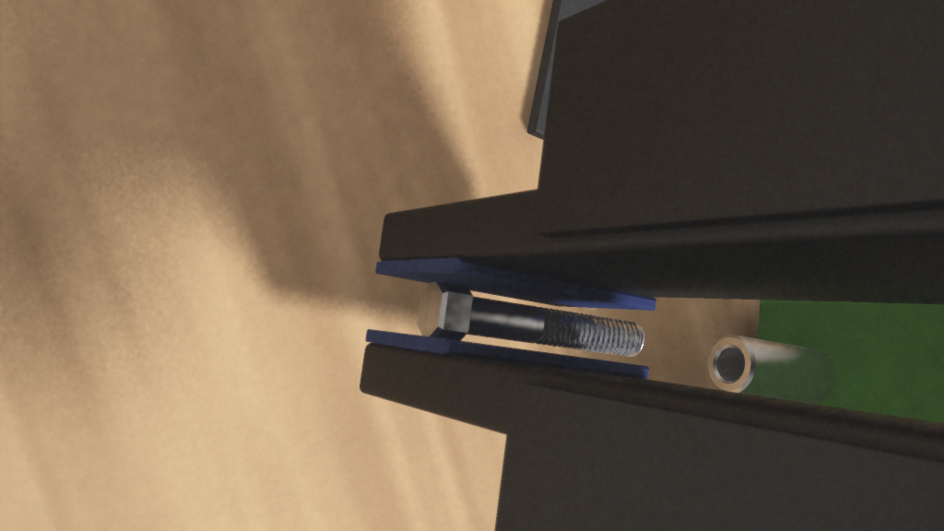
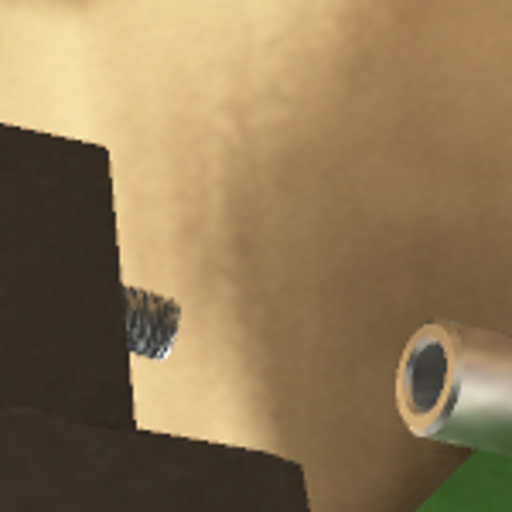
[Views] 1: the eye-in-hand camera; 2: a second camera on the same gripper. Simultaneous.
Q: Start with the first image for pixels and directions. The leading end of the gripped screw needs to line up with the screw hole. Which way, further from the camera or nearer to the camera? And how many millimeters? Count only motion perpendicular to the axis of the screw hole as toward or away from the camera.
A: further, 2.1 mm
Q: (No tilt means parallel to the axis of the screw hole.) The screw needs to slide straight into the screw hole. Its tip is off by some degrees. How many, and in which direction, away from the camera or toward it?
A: 5 degrees, toward the camera.
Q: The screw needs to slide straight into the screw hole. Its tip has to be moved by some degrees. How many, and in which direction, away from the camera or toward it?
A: 5 degrees, away from the camera.
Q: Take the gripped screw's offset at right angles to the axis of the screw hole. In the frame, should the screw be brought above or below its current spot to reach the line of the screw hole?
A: Below
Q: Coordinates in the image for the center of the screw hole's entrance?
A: [728, 363]
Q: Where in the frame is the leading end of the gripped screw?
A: [633, 339]
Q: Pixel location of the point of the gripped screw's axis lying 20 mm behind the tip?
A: [473, 315]
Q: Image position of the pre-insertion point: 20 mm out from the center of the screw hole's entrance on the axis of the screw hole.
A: [607, 346]
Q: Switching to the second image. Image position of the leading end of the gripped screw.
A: [168, 331]
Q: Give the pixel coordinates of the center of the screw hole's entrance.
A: [424, 375]
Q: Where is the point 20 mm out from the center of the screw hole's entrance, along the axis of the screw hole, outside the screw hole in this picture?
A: [129, 306]
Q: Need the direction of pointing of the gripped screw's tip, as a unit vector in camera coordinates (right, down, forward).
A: [0.94, 0.30, 0.13]
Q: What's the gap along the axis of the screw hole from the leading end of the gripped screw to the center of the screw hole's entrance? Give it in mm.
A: 18.1 mm
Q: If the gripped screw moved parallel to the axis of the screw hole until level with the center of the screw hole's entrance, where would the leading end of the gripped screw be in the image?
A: [439, 394]
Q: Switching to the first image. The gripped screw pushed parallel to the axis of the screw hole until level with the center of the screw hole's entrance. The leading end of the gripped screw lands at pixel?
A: [743, 356]
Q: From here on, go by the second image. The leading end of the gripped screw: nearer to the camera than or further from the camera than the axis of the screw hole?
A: nearer
